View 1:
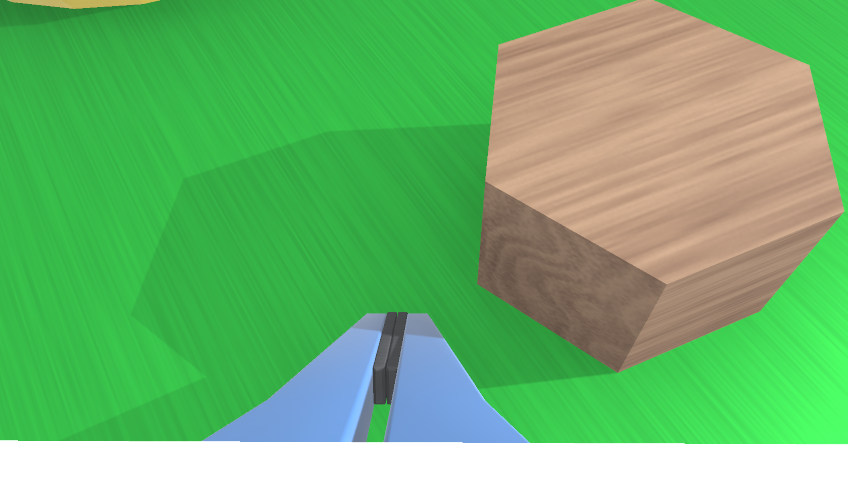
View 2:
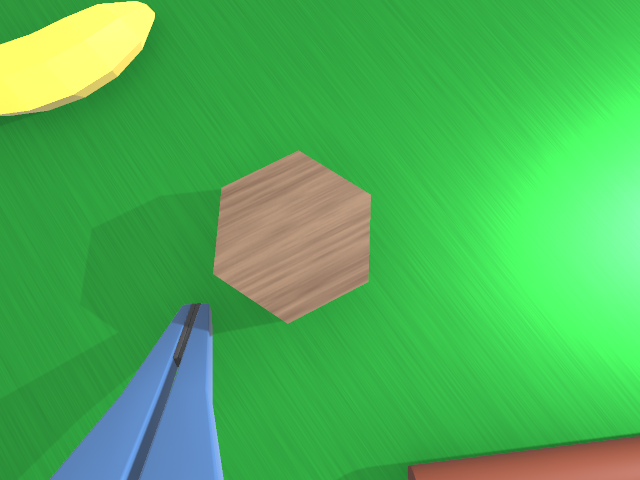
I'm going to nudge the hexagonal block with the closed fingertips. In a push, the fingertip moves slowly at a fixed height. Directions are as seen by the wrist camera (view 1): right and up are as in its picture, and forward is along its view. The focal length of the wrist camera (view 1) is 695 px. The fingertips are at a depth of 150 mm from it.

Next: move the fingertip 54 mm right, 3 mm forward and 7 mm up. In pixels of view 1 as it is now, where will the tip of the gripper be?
(642, 292)

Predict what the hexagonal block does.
It slides, and turns counterclockwise by about 30° (seen from above).

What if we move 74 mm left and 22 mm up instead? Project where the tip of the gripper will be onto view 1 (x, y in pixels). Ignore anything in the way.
(56, 222)
